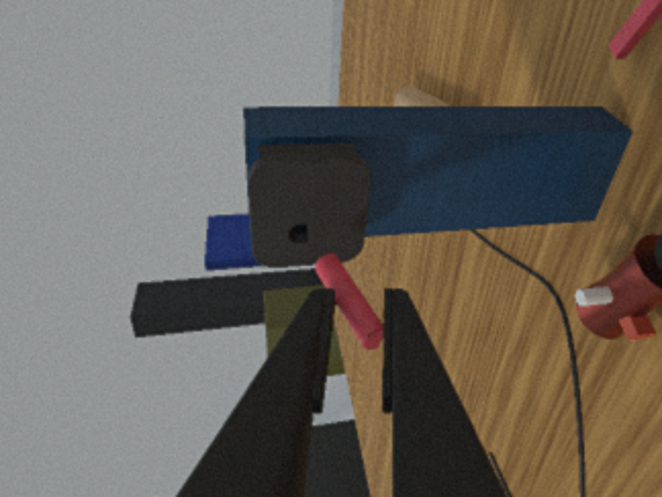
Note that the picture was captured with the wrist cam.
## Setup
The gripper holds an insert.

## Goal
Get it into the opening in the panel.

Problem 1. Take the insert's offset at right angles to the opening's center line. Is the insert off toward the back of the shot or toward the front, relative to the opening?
Toward the back
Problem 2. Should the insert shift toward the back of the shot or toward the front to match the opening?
Toward the front
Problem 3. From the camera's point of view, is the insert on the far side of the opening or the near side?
The far side
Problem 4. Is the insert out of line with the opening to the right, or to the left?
right
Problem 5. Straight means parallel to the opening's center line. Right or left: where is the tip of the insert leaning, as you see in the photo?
left
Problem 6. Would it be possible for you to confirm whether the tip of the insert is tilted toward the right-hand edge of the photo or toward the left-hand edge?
It is tilted toward the left-hand edge.
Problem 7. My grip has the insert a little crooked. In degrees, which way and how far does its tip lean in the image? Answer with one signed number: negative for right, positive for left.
16°
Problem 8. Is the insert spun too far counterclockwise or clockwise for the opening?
Clockwise
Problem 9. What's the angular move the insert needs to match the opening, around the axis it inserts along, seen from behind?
15 degrees counterclockwise
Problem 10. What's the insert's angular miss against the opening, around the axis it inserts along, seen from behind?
15 degrees clockwise
